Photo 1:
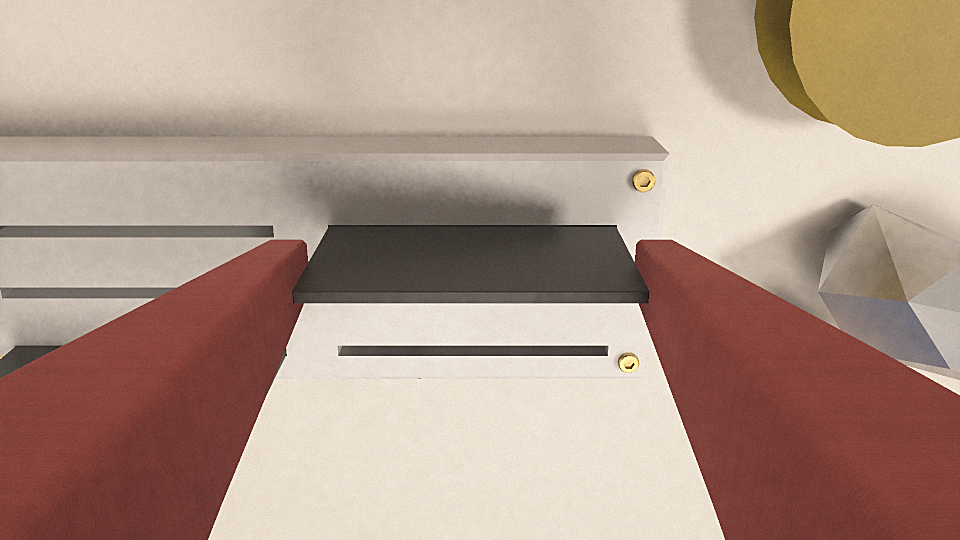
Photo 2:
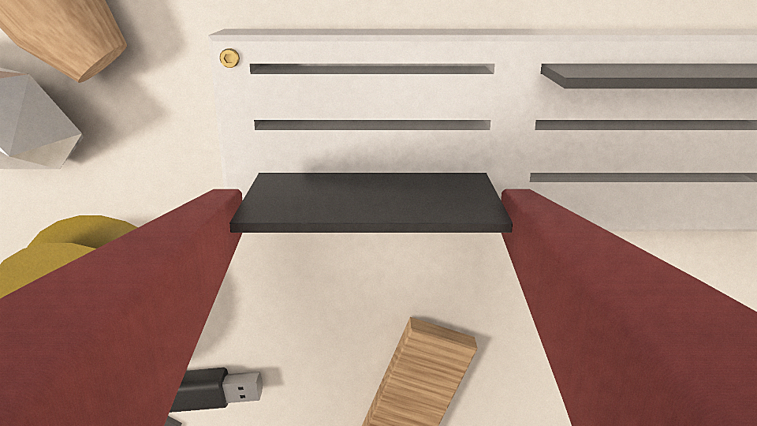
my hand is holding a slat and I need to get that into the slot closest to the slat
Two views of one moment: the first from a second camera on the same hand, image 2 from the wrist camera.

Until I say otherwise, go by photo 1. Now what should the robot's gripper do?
It's lined up and straight, so slide it straight in.
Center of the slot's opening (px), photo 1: (472, 231)
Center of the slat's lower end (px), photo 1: (472, 231)
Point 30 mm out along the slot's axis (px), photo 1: (471, 284)
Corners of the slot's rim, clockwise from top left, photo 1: (327, 225), (617, 225), (616, 237), (328, 237)
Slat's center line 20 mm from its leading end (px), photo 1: (471, 265)
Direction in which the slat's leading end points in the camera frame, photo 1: [0.00, -0.38, 0.93]
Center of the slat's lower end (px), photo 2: (372, 177)
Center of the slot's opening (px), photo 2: (372, 177)
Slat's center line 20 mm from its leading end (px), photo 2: (371, 203)
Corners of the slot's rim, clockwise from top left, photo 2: (258, 172), (487, 172), (486, 182), (258, 182)
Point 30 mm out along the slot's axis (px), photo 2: (371, 218)
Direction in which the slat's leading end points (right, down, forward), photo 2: [0.00, -0.38, 0.93]
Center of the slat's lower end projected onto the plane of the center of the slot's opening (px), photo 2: (372, 177)
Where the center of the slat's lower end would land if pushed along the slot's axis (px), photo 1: (472, 231)
